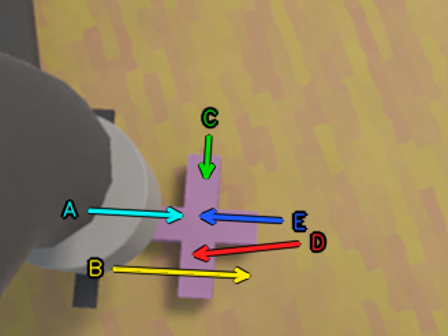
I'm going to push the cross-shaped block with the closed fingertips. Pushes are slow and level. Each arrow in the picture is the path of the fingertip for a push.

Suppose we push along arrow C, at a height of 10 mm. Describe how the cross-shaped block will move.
It slides along with almost no turn.
